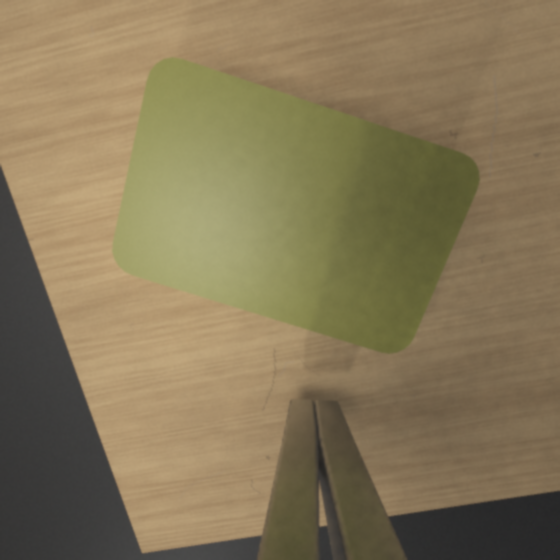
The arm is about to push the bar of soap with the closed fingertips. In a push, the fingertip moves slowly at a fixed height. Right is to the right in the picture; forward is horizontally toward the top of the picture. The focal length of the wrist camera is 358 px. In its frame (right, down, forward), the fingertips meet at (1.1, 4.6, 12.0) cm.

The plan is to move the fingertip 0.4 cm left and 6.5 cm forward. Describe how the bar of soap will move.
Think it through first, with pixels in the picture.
The push goes from (313, 415) to (303, 219).
In the picture, it goes mostly up.
The center of mass is at (289, 215).
The push's line passes right of the center of mass.
Pushing up, right of the center of mass, turns it counterclockwise.
Answer: It slides, and turns counterclockwise by about 20° (seen from above).
